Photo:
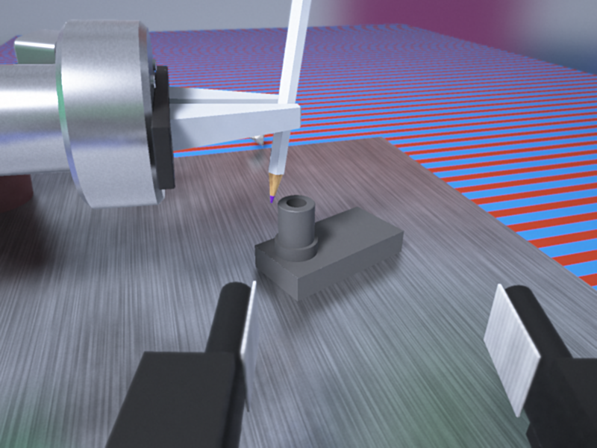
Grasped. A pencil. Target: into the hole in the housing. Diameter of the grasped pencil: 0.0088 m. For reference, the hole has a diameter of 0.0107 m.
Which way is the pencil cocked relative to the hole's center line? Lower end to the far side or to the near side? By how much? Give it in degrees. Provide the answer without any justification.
3.2° to the near side

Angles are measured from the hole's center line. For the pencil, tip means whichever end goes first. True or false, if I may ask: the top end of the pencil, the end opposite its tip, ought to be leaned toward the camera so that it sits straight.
True

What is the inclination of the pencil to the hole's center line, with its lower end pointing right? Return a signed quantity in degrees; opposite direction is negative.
-8.9

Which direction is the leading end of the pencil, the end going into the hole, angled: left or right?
left

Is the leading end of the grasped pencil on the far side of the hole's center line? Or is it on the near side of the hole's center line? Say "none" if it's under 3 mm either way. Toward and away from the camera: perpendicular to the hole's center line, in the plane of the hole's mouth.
Near side

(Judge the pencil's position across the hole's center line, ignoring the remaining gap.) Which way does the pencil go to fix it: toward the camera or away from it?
Away from the camera, 5 mm.

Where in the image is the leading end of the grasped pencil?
(271, 202)

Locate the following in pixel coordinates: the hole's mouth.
(296, 202)

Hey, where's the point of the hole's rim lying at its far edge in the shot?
(296, 198)

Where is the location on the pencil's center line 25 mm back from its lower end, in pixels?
(278, 156)

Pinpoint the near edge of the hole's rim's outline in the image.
(296, 207)

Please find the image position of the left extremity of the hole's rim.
(286, 202)

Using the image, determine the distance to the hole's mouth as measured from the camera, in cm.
25.0 cm

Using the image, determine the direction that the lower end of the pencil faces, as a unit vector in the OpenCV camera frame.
[-0.16, 0.89, 0.43]

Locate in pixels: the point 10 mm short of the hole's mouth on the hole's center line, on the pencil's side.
(296, 185)

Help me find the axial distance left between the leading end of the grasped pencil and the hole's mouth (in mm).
3

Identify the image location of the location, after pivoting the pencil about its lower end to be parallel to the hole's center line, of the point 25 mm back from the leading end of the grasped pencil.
(270, 156)

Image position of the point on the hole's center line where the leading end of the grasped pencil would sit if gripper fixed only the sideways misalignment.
(296, 197)

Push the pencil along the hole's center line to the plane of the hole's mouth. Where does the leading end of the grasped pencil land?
(271, 207)
